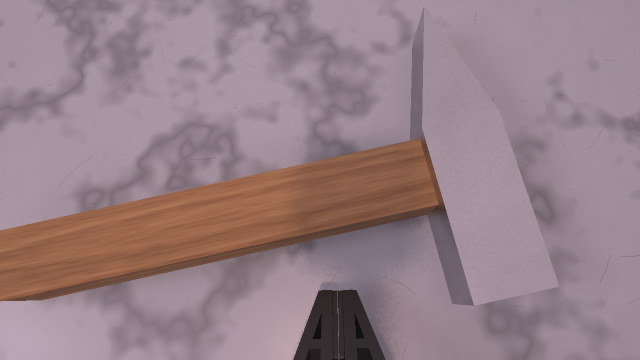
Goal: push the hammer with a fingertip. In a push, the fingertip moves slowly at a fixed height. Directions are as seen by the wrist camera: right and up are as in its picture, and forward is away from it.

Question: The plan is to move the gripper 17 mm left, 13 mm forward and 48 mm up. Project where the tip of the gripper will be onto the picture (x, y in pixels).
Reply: (287, 164)

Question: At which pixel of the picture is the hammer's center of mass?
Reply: (442, 181)

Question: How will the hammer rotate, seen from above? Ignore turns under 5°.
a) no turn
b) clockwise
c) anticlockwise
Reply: b

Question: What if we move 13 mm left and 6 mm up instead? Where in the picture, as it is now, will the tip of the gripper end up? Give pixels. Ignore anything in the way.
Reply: (298, 290)
